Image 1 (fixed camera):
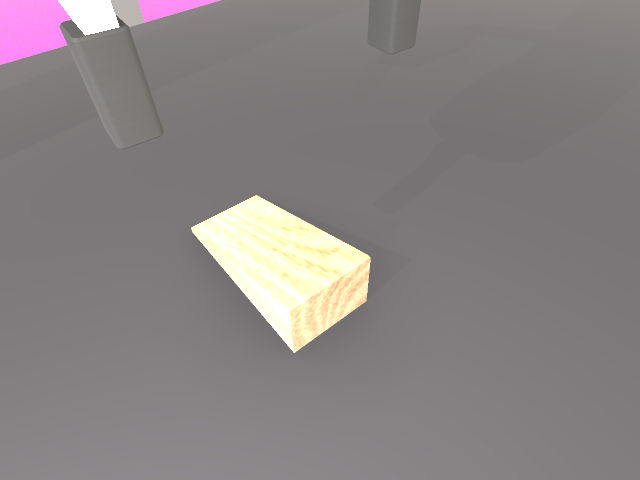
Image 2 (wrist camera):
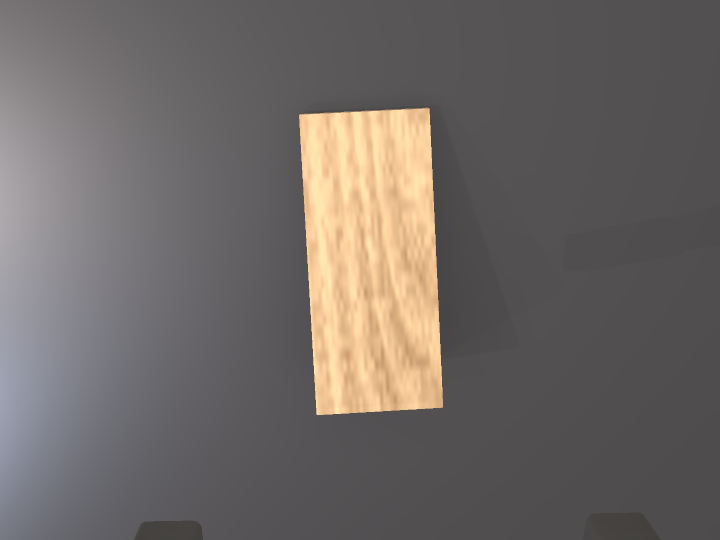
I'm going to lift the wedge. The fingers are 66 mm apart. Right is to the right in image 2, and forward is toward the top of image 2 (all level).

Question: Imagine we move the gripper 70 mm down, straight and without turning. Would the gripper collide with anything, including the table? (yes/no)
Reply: no

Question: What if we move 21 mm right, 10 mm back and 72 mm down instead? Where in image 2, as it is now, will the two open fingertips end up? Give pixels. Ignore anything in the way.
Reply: (331, 374) and (549, 373)
